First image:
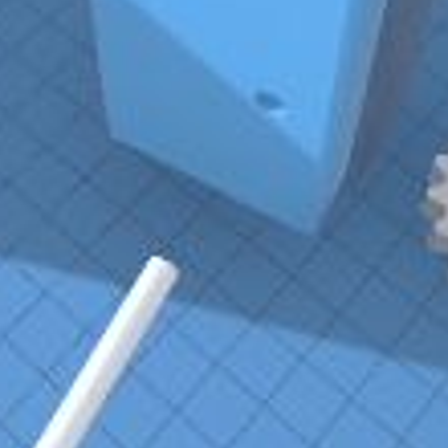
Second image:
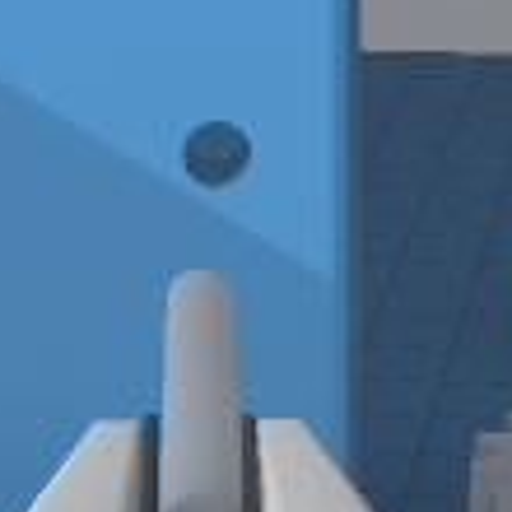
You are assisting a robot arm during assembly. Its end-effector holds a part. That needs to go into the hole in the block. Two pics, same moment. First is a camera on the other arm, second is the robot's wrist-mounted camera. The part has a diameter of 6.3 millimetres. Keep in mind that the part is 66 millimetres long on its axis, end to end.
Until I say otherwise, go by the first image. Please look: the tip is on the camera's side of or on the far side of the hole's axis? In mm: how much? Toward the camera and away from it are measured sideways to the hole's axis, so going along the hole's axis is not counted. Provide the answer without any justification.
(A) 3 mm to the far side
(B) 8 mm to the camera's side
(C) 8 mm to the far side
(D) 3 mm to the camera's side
A

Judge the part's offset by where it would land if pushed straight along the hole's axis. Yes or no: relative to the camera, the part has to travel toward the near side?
Yes

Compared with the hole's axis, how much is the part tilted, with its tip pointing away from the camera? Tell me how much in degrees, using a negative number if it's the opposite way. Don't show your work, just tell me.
0.0

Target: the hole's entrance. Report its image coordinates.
(270, 103)

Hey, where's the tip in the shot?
(164, 266)

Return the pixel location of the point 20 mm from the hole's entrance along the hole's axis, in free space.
(225, 179)

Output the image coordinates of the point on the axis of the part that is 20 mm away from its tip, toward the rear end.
(110, 355)

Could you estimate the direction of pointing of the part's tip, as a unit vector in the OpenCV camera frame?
[0.49, -0.72, 0.50]

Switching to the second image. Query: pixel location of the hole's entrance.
(216, 154)

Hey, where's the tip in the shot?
(199, 300)

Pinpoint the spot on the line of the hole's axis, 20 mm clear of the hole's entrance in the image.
(218, 209)

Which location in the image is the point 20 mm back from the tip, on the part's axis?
(199, 376)

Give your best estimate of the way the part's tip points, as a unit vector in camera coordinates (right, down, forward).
[0.00, -0.45, 0.89]

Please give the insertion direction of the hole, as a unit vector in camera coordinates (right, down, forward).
[0.00, -0.45, 0.89]

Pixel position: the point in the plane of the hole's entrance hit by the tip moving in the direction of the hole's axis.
(199, 176)

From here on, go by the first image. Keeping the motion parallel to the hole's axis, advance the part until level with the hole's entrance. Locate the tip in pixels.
(261, 105)

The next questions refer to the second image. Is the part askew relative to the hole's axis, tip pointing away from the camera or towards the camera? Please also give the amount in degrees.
0.0°

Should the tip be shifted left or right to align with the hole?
Right

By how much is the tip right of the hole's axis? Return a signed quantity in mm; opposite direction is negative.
-2
